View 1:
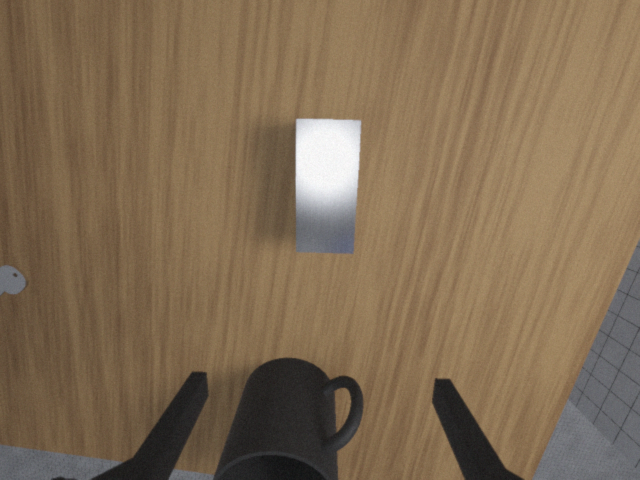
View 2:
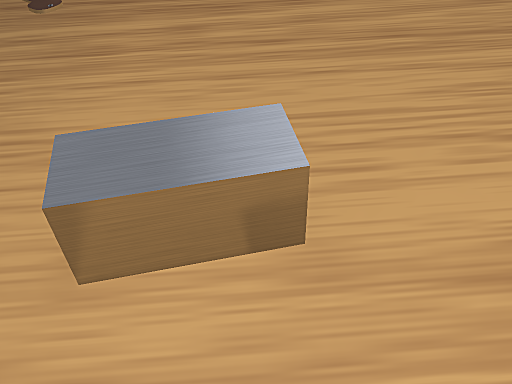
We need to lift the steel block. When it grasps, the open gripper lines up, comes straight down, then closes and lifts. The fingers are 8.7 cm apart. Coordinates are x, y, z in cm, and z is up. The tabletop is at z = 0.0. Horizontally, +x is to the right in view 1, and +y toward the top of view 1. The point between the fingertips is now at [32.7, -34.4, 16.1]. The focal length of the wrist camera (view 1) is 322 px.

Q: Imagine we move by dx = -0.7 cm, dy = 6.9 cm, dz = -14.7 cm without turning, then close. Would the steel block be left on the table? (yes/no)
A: no
